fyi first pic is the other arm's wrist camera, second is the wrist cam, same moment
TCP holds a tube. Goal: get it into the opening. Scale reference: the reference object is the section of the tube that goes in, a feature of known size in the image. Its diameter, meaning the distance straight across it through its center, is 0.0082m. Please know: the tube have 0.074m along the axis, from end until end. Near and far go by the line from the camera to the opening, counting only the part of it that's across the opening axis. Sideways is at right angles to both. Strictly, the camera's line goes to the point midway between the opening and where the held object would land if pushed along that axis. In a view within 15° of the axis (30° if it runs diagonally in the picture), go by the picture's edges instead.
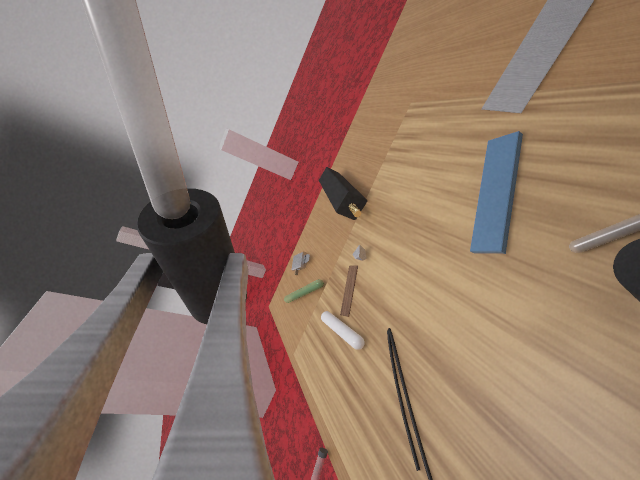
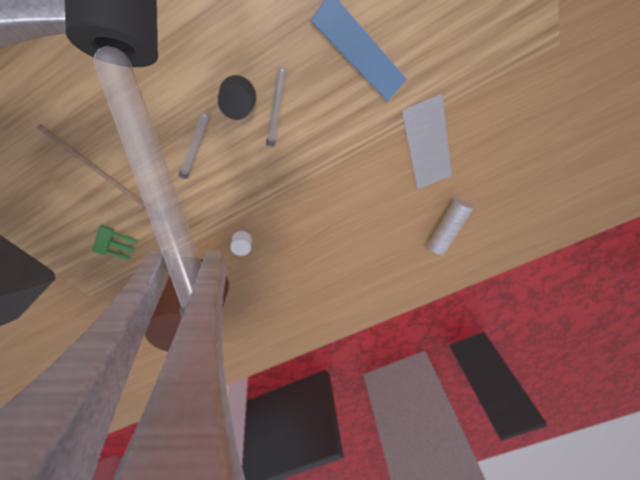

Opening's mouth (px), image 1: [178, 213]
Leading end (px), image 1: [176, 216]
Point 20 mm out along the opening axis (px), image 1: [145, 140]
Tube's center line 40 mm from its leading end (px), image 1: [113, 12]
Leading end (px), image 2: [107, 49]
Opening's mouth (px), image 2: [115, 49]
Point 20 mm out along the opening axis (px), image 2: [117, 128]
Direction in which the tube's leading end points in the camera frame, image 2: [-0.30, -0.95, -0.08]
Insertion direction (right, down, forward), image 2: [0.00, -1.00, -0.05]
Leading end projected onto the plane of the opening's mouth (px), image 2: [107, 48]
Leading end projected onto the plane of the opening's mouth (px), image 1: [176, 218]

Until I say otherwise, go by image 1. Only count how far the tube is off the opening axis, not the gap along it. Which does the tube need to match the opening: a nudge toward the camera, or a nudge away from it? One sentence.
It needs a nudge away from the camera.

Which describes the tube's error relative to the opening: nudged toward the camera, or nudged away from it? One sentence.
It's nudged toward the camera.

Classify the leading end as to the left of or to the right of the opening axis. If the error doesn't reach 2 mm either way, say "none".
none

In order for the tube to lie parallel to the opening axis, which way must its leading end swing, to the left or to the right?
Right

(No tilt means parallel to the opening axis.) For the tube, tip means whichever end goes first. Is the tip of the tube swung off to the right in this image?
No.

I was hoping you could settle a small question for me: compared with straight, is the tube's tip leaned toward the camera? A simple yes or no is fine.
Yes
